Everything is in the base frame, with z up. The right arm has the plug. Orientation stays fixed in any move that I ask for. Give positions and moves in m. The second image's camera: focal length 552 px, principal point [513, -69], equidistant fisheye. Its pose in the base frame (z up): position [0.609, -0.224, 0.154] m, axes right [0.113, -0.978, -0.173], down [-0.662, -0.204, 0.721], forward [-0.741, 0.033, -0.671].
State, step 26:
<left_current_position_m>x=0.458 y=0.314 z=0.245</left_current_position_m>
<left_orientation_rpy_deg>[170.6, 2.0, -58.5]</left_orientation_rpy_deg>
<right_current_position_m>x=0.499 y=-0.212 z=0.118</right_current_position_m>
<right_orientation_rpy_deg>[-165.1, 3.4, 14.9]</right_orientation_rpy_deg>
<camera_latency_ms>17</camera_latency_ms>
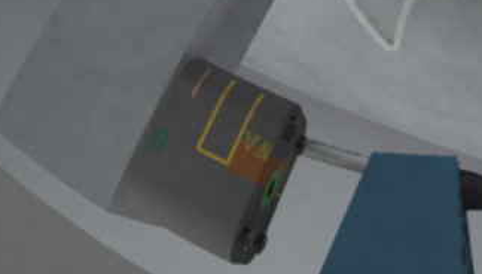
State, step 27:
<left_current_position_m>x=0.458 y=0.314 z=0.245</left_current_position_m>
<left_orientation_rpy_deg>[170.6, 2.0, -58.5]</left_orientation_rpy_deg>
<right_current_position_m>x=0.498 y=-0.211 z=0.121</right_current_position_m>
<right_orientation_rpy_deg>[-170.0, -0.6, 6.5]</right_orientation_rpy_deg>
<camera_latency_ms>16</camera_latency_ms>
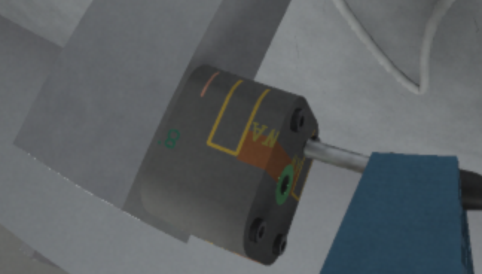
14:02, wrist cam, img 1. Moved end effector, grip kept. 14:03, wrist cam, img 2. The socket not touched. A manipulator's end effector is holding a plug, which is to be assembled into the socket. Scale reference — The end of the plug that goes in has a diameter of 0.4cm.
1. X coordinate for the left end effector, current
0.458 m

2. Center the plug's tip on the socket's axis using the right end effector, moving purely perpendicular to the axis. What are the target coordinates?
x=0.499 y=-0.211 z=0.130

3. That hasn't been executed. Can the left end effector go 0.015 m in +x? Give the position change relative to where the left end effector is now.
x=0.015 y=0.000 z=0.000

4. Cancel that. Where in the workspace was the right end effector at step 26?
x=0.499 y=-0.212 z=0.118
